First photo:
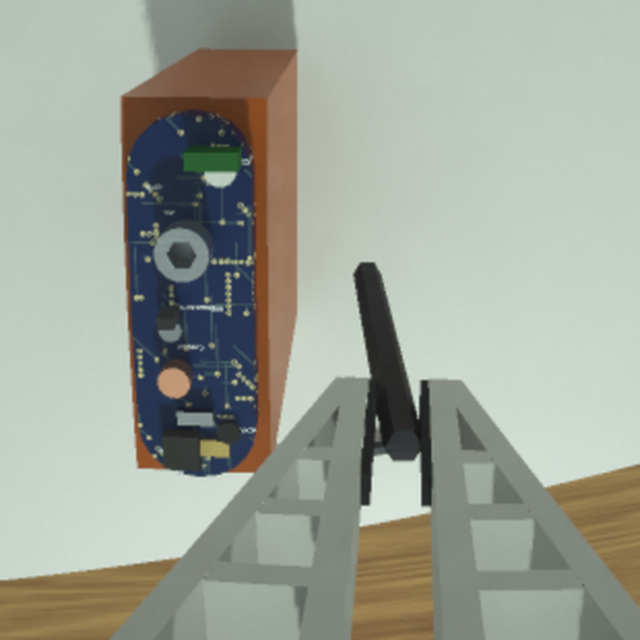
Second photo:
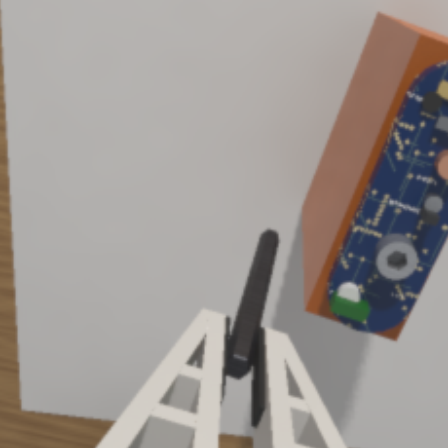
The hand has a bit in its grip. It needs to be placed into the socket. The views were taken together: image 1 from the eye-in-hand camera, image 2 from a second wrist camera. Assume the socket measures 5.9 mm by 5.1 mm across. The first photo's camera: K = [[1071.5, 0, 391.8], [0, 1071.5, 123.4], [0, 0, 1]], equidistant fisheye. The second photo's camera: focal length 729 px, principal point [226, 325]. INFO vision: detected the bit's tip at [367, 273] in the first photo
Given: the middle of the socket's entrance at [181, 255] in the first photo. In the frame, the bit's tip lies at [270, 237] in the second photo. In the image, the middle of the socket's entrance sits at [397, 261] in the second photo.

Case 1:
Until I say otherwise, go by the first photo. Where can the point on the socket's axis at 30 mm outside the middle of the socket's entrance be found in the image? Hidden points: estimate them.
[152, 305]
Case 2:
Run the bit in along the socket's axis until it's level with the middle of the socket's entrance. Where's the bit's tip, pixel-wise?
[366, 254]
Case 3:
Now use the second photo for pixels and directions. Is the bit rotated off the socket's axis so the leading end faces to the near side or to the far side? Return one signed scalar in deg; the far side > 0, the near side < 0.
2
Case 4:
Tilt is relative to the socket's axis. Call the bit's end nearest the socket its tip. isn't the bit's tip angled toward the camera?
no
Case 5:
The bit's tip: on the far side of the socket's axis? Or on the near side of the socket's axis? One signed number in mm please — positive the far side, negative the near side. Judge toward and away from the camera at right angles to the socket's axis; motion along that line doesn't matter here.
-16
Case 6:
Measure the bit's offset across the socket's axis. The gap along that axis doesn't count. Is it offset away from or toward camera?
Toward
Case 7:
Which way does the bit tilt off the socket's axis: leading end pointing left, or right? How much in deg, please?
right, 3 degrees
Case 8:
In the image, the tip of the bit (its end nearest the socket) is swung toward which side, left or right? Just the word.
right
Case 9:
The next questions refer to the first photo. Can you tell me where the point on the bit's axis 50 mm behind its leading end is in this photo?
[390, 382]
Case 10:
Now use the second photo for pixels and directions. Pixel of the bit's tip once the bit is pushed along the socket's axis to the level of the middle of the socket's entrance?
[271, 222]
